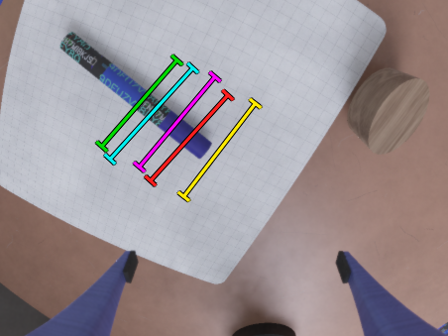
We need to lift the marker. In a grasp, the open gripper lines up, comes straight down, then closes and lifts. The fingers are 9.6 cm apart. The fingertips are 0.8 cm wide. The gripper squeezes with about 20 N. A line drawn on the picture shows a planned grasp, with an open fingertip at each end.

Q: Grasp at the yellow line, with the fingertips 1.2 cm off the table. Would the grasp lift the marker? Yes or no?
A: No
